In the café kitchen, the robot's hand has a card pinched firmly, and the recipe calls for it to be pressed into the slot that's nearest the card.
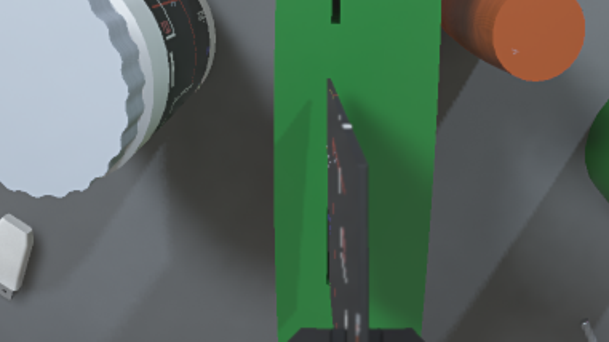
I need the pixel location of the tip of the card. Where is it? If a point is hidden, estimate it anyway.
(329, 190)
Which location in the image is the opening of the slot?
(331, 197)
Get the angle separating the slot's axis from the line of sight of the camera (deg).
25
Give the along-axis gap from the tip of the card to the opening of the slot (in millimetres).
10
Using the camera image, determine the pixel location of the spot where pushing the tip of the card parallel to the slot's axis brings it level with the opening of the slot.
(330, 174)
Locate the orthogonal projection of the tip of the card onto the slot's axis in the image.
(331, 214)
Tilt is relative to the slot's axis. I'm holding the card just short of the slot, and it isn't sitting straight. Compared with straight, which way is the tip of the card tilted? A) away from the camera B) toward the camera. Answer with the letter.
A
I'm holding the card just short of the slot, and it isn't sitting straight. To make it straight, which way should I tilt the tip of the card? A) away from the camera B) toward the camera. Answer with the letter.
B
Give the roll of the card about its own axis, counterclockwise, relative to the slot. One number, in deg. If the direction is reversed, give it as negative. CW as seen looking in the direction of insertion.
1
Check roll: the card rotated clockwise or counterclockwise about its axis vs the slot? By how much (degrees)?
1° counterclockwise
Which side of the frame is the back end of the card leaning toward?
Right
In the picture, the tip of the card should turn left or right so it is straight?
right
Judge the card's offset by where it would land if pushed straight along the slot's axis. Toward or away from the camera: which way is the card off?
Toward the camera
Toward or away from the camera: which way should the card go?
Away from the camera
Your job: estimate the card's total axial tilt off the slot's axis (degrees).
9
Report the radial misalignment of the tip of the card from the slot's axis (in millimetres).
6
